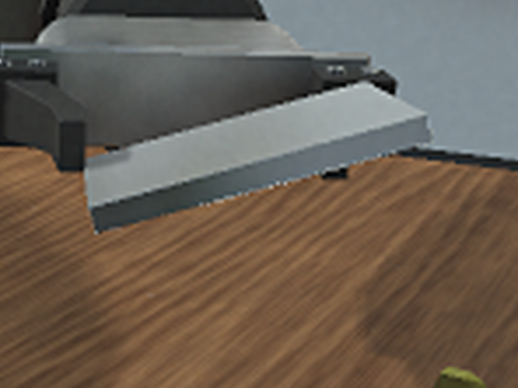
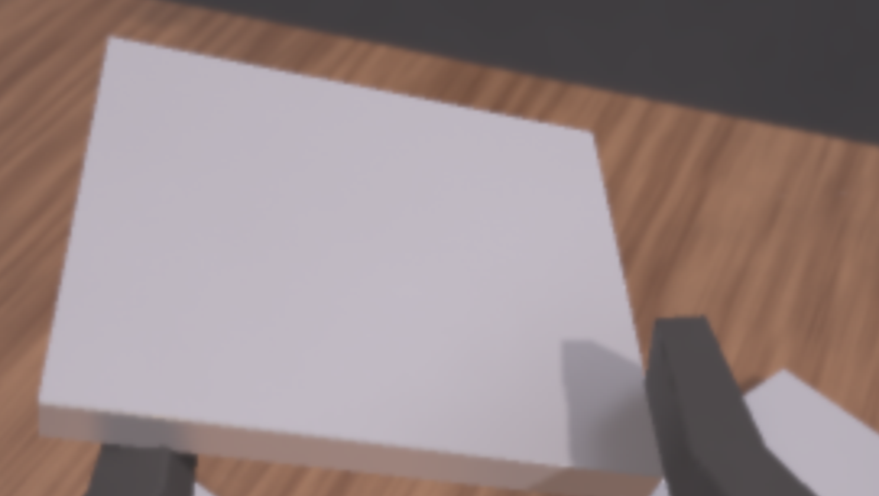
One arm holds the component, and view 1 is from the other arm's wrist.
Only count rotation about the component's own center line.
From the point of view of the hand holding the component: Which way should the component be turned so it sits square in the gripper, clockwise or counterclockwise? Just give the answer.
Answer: Counterclockwise
